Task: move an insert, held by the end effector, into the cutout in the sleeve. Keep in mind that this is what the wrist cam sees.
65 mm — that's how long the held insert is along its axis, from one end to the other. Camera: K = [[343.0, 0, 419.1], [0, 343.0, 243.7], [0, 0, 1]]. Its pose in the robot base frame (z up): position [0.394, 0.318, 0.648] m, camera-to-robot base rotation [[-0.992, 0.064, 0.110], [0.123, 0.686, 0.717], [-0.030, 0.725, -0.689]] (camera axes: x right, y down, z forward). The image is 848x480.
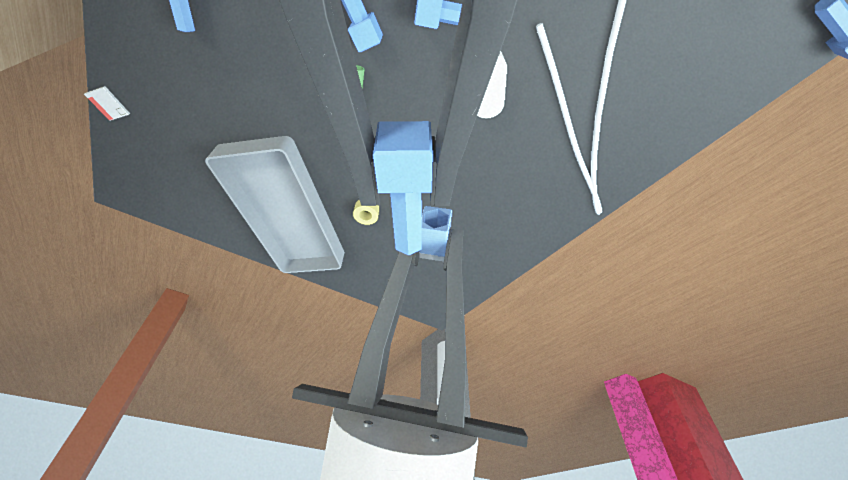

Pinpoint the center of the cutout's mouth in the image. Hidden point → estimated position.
(435, 218)

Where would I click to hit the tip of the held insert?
(408, 244)

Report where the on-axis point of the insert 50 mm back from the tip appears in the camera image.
(405, 167)

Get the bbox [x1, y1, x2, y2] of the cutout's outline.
[422, 209, 448, 228]

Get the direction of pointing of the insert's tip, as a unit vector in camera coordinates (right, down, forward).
[0.01, 0.64, 0.77]

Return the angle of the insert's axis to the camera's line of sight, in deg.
39°

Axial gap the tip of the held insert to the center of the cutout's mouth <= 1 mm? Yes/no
yes

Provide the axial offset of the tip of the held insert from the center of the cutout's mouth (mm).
1 mm

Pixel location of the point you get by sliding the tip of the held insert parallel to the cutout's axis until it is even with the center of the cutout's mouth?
(408, 245)

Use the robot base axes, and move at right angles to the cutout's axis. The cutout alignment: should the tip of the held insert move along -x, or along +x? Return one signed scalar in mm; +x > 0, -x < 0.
-14

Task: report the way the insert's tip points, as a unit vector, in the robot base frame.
[0.12, 0.99, -0.07]

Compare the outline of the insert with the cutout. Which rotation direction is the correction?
Clockwise

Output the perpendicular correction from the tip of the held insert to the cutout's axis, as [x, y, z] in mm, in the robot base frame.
[-14.4, 0.6, -20.0]

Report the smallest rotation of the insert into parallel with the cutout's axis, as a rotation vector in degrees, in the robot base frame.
[0, 0, -1]

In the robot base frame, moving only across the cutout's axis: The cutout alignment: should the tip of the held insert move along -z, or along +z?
-z

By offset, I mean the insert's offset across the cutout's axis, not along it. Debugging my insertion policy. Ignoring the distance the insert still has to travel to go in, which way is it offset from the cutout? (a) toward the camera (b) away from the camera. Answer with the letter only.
a
